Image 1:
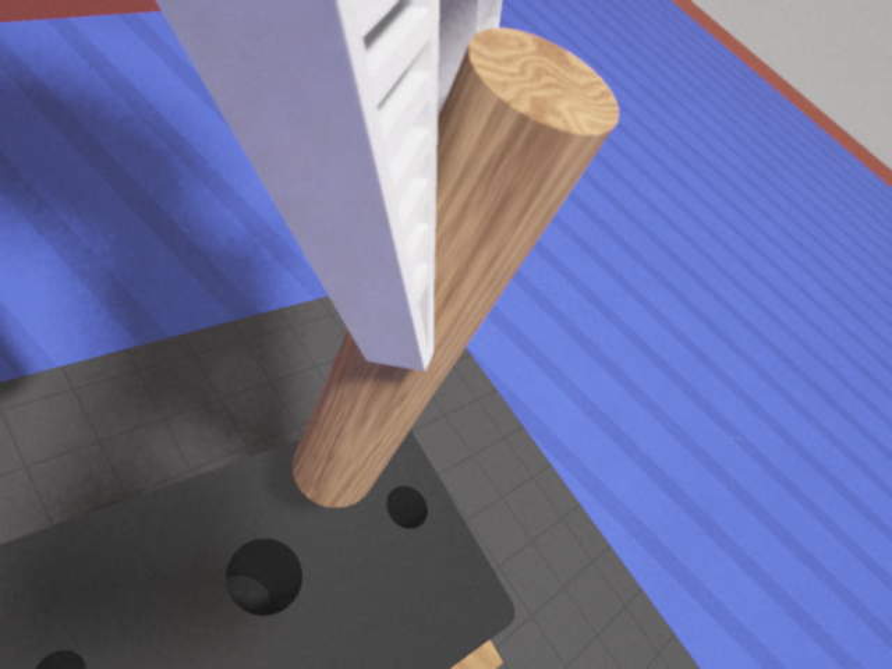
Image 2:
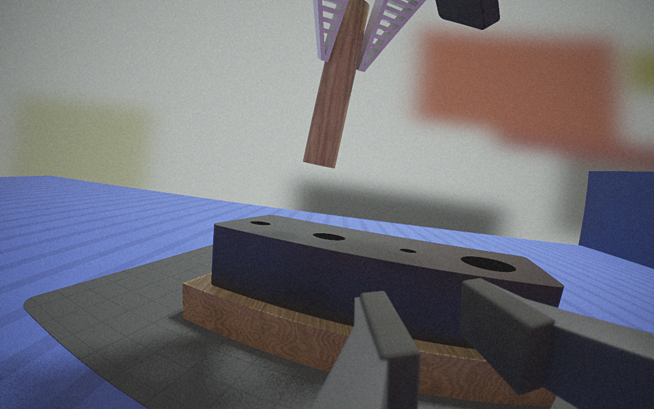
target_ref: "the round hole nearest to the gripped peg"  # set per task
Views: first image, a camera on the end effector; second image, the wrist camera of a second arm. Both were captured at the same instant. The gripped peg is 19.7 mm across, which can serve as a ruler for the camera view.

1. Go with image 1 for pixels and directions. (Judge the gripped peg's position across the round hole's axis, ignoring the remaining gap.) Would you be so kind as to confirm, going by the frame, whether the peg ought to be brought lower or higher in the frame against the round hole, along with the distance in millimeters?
Lower, 12.1 mm

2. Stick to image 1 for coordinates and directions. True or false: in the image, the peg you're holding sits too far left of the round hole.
False

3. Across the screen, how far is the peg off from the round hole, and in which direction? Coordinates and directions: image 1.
3.2 mm to the right

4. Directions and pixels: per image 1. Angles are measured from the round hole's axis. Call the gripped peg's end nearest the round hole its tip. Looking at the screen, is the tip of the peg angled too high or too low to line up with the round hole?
Too high

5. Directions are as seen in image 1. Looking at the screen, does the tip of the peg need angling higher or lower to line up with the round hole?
Lower

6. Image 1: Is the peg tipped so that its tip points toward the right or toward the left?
Its tip points toward the right.

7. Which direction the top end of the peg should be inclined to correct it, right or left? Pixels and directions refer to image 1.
It should be inclined to the right.
